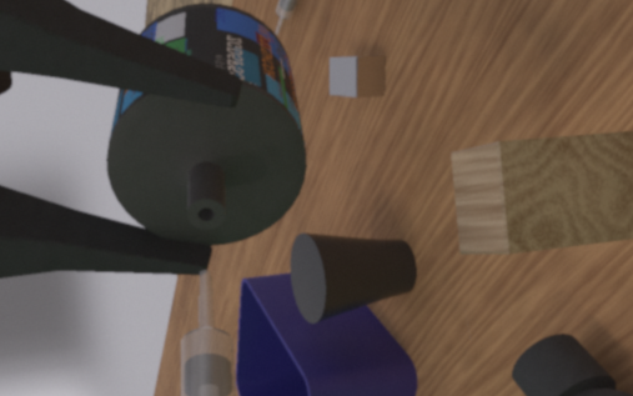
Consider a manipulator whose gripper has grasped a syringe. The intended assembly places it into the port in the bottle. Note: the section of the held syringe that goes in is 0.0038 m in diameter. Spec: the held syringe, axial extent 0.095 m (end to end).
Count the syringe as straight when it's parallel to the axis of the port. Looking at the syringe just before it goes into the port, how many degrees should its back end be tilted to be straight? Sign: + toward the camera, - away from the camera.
+9°

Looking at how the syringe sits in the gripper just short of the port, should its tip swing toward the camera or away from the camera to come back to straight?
Its tip should swing 9° away from the camera.

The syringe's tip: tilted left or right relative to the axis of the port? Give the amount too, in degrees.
left, 1°

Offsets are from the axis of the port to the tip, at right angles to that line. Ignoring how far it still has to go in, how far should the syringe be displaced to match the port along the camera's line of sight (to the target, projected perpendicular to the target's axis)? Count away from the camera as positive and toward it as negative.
+2.7 mm

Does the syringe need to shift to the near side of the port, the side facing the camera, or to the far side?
far

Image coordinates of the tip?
x=205, y=273

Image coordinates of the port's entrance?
x=206, y=214

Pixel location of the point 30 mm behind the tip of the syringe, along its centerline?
x=208, y=379

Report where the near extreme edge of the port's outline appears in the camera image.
x=206, y=207

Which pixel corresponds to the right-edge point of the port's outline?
x=214, y=214

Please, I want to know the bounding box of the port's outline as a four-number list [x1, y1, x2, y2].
[198, 207, 214, 220]

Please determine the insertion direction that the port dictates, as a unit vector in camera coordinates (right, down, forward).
[0.00, -0.66, 0.75]

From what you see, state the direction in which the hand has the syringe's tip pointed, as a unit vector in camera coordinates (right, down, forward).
[-0.02, -0.77, 0.64]

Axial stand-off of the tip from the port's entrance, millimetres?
27.3 mm

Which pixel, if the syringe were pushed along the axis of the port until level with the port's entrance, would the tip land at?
x=206, y=206

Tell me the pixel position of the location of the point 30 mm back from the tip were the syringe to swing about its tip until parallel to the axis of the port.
x=204, y=367

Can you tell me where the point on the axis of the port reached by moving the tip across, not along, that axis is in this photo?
x=205, y=281
